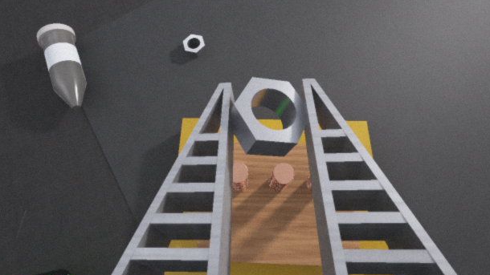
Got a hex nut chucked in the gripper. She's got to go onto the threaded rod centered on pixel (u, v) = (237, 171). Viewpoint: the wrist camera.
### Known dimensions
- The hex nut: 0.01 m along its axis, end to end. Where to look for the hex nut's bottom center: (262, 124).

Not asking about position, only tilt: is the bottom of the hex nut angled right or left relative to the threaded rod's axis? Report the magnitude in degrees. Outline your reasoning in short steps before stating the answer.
Bottom at (262, 124)
10 mm back along its center line: (273, 108)
If it were straight, that would be at (263, 113)
The difference has a component of 10.3 px right
At about 3.72 px/mm, that's 10.3 / 3.72 = 2.8 mm
Its rear end leans asin(2.8 / 10) = 16° that way, so its bottom points left
Answer: left, 16 degrees

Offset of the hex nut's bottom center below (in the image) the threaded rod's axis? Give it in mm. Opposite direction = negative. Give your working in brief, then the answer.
Bottom at (262, 124), threaded rod at (237, 171)
Gap along the axis ≈ 84.8 mm
Pushed straight on, it lands at (256, 170)
Its miss has a component of 1.0 px toward the top of the picture
Scale that way ≈ 1.84 px/mm
Offset = 1.0 / 1.84 = 0.5 mm
Answer: -0.5

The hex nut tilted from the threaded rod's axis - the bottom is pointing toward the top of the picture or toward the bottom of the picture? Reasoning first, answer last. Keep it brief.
Bottom at (262, 124)
10 mm back along its center line: (273, 108)
If it were straight, that would be at (263, 113)
The difference has a component of 5.5 px toward the top of the picture
At about 3.5 px/mm, that's 5.5 / 3.5 = 1.6 mm
Its rear end leans asin(1.6 / 10) = 9° that way, so its bottom points toward the bottom of the picture
Answer: down

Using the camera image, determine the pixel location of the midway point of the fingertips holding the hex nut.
(266, 91)

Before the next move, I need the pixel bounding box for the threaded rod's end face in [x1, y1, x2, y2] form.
[227, 161, 247, 182]

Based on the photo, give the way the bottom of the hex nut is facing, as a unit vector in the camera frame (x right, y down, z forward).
[-0.24, 0.56, 0.79]

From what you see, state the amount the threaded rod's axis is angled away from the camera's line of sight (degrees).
9 degrees
